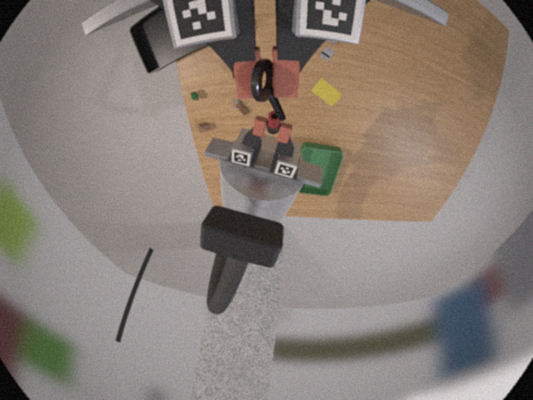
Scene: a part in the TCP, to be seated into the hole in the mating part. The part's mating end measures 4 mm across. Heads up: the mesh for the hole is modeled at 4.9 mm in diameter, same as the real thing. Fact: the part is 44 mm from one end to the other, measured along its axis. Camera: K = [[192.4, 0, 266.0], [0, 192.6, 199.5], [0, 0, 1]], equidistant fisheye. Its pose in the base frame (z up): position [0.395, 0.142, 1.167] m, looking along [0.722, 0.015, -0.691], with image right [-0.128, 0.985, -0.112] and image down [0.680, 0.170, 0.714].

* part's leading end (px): (282, 118)
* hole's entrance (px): (274, 116)
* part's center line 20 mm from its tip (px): (273, 100)
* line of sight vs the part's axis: 25 degrees
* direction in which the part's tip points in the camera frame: [0.25, -0.01, 0.97]

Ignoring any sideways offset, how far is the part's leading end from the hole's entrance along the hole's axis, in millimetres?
Unclear from this far: probably 23 to 37 mm. A closer look would help.
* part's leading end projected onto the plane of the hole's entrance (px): (279, 127)

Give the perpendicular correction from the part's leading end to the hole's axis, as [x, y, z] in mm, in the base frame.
[-5.9, -4.7, -4.3]

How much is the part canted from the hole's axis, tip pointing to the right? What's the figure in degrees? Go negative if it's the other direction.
14

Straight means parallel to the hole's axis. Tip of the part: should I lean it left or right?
Left.

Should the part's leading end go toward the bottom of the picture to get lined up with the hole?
no

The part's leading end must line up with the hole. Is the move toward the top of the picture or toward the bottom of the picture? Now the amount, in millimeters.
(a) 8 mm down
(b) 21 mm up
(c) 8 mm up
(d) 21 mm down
c

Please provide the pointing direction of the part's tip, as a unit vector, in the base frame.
[0.66, 0.26, -0.71]

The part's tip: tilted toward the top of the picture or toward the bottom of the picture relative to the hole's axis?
down

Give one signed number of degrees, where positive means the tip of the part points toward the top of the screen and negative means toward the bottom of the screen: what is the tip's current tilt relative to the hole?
-9

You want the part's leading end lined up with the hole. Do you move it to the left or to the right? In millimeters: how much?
3 mm left

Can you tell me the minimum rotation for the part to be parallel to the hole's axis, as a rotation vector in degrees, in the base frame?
[-12, 6, -9]
